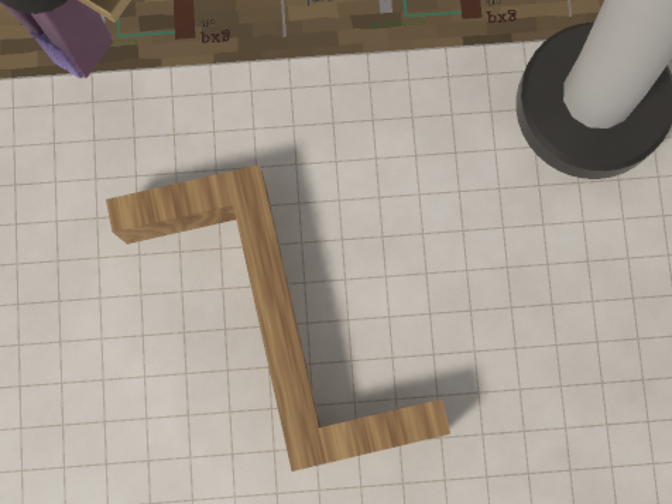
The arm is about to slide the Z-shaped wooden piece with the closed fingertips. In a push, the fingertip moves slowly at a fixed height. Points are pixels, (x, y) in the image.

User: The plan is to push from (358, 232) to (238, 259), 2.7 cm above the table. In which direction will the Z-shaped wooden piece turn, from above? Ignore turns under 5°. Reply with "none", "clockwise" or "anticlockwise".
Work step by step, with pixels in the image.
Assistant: In the image, it goes mostly left.
The center of mass is at (277, 318).
The push's line passes above the center of mass.
Pushing left, above the center of mass, turns it counterclockwise.
Answer: anticlockwise
